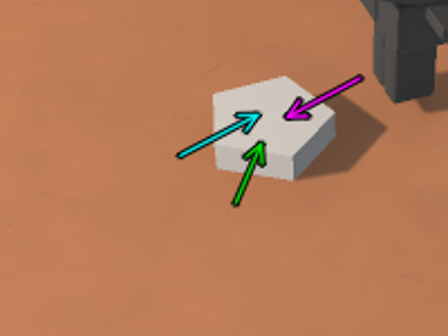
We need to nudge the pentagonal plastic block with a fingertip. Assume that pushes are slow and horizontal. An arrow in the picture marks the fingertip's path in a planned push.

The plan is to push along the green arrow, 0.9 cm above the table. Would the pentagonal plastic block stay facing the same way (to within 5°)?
Yes
